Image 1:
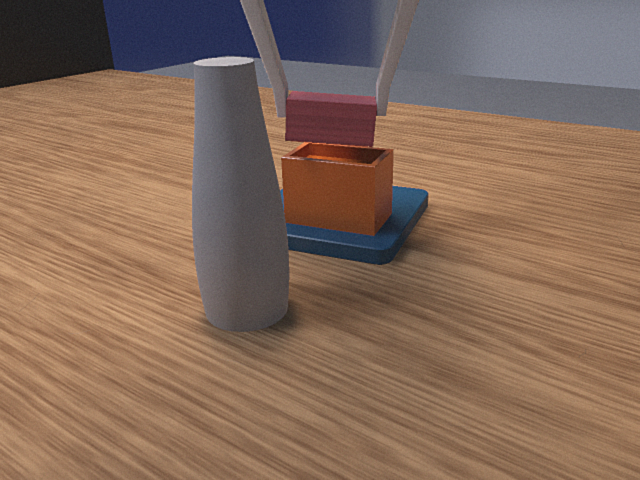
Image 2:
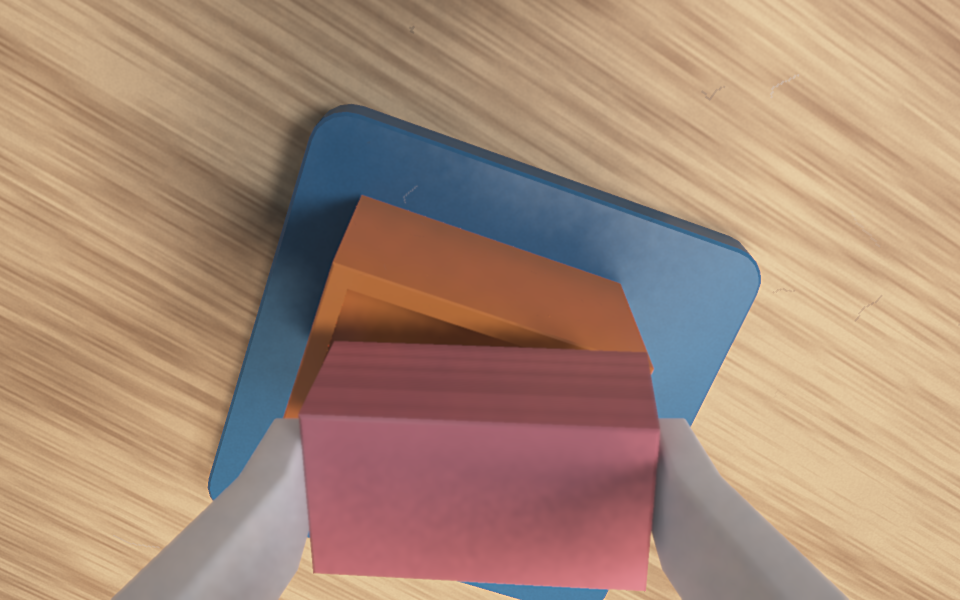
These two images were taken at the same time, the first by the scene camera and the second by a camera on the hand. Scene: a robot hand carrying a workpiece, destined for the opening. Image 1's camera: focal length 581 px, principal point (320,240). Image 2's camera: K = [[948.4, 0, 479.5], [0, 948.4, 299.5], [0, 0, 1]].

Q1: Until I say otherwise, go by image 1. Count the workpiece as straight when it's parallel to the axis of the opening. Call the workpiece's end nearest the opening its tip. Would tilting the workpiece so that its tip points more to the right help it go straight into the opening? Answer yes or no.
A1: yes

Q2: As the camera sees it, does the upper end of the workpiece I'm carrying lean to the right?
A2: Yes

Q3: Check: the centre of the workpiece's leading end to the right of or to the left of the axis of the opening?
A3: Left

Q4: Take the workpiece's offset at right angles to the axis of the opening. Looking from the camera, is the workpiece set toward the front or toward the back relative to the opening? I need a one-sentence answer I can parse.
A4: It is set toward the front.

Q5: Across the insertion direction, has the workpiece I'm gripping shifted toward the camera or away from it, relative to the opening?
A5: It has shifted toward the camera.

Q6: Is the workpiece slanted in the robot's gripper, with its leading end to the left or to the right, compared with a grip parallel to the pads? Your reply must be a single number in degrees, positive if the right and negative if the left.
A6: -5

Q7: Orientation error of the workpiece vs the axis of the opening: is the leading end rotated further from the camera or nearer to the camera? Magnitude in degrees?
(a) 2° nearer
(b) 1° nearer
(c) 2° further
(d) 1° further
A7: a

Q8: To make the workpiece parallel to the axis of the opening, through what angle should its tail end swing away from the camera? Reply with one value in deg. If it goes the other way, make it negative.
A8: -2

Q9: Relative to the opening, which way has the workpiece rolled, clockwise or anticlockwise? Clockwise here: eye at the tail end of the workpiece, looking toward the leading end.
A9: Anticlockwise
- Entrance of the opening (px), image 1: (338,152)
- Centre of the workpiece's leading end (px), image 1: (329,138)
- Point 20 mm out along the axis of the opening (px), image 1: (337,124)
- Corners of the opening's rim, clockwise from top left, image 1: (289,155), (308,142), (386,150), (371,164)
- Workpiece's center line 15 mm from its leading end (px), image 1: (331,116)
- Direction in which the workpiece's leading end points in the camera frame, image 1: [-0.06, 0.92, 0.39]
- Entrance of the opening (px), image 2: (461,406)
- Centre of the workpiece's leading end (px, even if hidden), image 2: (488,420)
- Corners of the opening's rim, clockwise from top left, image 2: (347,288), (626,380), (565,512), (300,431)
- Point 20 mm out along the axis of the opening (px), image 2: (460,457)
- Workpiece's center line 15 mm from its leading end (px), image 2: (482,464)
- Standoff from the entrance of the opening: 11.2 mm
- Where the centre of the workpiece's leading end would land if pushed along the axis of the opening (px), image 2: (488,393)
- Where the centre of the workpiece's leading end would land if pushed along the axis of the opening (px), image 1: (330,154)

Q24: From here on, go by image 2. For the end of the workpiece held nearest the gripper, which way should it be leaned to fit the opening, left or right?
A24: right

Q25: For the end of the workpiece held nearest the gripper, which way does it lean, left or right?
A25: left

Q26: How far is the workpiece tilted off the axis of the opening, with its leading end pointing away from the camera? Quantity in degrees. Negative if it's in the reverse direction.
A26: -3

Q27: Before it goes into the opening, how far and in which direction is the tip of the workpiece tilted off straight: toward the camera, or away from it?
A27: 3° toward the camera
